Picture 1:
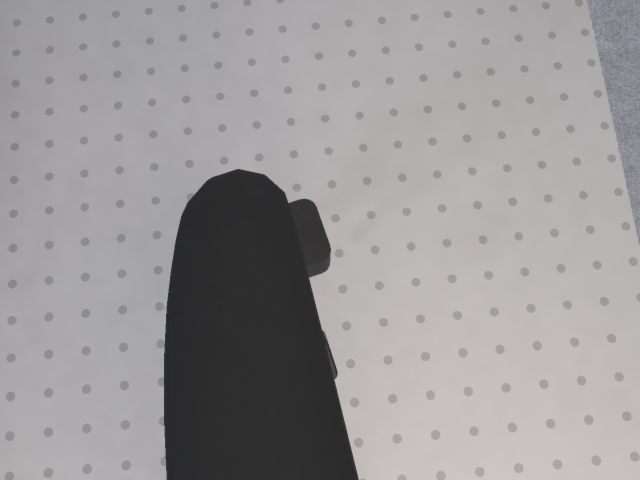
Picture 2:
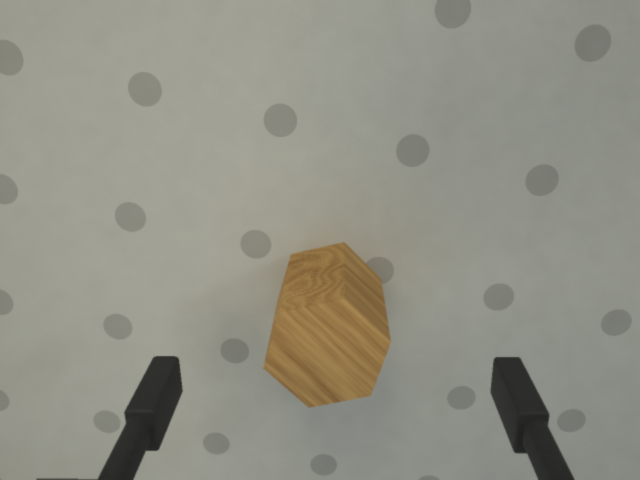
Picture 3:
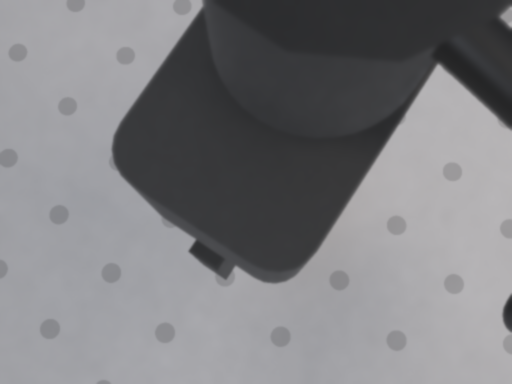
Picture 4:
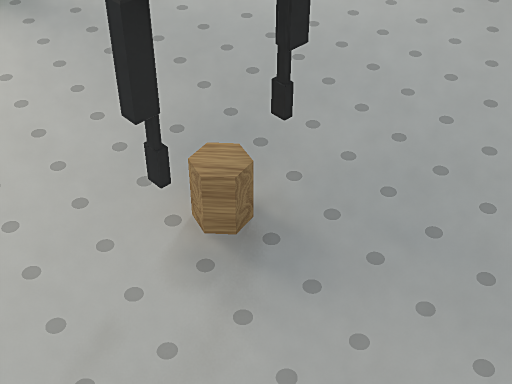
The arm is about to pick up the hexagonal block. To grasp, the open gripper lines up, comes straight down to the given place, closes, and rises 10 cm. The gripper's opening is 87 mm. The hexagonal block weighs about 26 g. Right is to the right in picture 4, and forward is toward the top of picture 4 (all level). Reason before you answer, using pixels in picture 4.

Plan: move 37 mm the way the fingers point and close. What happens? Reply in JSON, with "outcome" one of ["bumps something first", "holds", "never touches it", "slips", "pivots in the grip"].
Open fingertips: (170, 227) and (276, 164)
Their height above the table: 16 mm
Way in: clear.
The fingers overlap it by 28 mm from their tips.
Width at the pads: 37 mm
Once gripped, the pads press on it about 10° from head-on.
Weight: about 26 g
Center of mass: (221, 188), 1 mm horizontally from the middle of where it's gripped
The pads can hold that.
Answer: {"outcome": "holds"}
